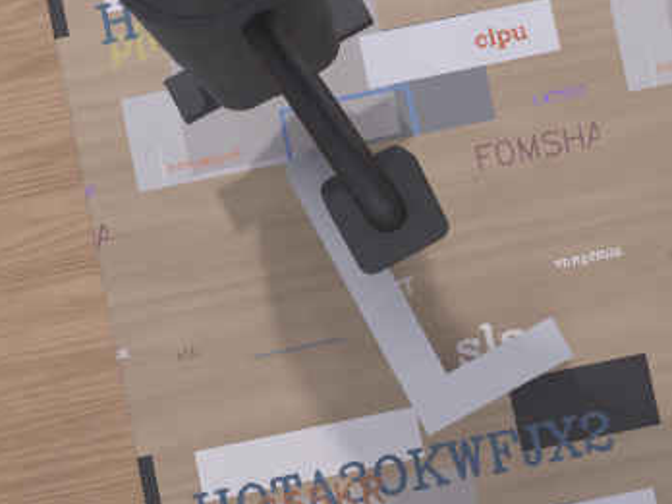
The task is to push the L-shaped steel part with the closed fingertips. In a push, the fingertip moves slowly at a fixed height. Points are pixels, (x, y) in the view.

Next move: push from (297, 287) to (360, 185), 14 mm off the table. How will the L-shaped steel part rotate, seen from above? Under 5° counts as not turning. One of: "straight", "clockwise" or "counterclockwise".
clockwise
